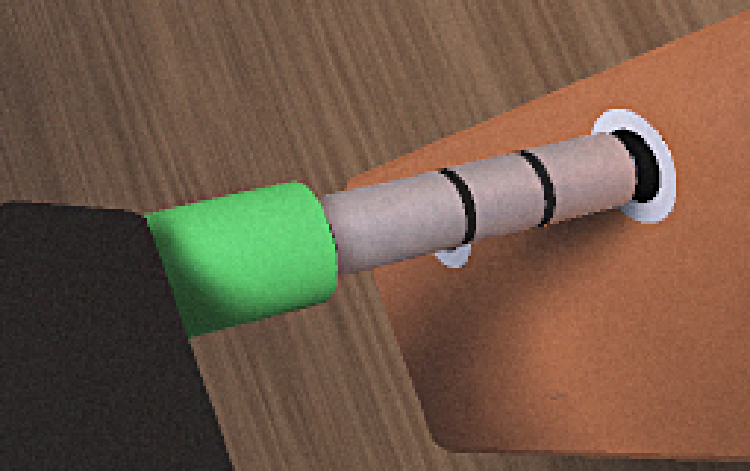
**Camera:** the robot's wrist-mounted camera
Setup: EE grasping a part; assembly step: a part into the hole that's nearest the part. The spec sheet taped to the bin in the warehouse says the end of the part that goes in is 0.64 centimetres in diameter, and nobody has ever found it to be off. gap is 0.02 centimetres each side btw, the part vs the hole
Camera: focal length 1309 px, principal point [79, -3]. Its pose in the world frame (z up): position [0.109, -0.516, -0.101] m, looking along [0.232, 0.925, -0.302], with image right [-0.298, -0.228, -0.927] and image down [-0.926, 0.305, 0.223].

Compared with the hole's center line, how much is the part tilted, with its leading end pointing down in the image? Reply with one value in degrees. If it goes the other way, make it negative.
3.8
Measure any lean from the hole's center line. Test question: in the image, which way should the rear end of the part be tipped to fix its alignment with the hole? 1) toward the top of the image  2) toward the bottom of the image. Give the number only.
2
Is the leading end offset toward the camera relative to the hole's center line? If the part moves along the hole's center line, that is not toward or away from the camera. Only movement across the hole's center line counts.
Yes
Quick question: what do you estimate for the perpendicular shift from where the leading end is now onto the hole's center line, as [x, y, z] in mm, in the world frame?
[-0.3, 2.2, 0.0]
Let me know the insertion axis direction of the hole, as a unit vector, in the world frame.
[0.00, 0.00, -1.00]
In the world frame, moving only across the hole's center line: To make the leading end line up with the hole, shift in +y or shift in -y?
+y
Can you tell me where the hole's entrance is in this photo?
[632, 165]
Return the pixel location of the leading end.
[618, 167]
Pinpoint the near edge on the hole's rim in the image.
[656, 157]
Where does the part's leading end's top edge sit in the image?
[609, 142]
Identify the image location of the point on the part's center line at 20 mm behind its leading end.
[416, 215]
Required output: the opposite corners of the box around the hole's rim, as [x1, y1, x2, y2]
[605, 128, 661, 202]
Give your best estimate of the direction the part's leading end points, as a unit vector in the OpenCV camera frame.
[0.94, -0.16, 0.29]
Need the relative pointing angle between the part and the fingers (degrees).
70.3 degrees
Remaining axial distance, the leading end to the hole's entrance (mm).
3 mm
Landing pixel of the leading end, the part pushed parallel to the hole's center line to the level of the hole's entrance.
[647, 157]
